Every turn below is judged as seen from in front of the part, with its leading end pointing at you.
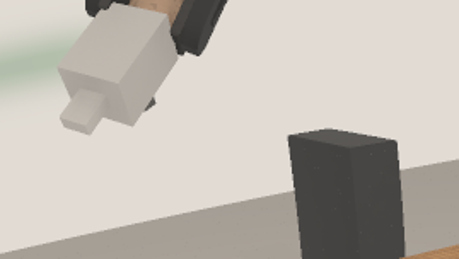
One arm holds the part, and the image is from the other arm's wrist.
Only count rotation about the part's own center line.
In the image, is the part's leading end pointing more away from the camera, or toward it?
toward
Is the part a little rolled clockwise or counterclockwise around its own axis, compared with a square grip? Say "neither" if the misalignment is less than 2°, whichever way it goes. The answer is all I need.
counterclockwise
